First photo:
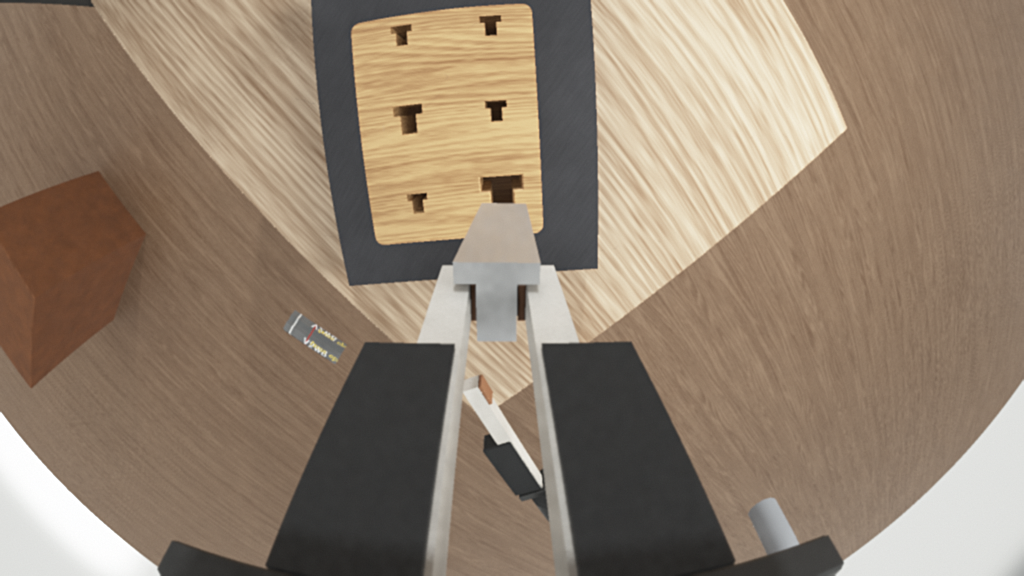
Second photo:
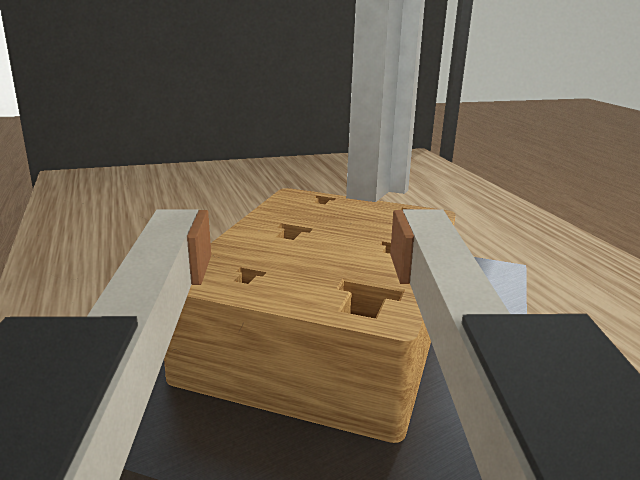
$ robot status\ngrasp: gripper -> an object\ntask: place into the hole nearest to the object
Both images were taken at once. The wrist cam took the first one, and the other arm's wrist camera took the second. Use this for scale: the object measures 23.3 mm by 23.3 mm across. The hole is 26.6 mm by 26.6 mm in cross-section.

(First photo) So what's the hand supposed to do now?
Swing the object's tail end 4.5 degrees down in the image, pivoting on its leading end. Turn it 4.2 degrees counterclockwise, as seen from its tail end. Move the object 5.5 mm up in the image. Then slide it straight in.
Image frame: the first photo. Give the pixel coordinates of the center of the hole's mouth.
(502, 196)
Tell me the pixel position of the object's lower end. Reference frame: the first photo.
(503, 225)
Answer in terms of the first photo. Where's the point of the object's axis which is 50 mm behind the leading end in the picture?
(501, 248)
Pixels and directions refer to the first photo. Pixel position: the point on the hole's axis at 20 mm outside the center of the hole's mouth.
(502, 203)
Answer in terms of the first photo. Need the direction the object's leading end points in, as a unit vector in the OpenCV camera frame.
[0.00, -0.34, 0.94]
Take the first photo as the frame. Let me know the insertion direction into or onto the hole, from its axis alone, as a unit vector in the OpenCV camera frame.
[-0.03, -0.41, 0.91]
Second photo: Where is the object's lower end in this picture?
(370, 193)
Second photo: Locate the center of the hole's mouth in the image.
(365, 298)
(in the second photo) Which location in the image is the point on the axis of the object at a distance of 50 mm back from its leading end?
(379, 53)
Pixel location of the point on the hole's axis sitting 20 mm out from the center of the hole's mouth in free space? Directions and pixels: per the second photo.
(368, 255)
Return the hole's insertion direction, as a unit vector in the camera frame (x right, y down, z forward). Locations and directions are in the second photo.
[-0.03, 0.91, 0.40]
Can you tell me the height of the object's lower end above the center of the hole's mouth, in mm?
48.5 mm
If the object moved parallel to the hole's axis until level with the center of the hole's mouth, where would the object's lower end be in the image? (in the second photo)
(362, 304)
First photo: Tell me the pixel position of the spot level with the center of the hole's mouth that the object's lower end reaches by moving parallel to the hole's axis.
(502, 204)
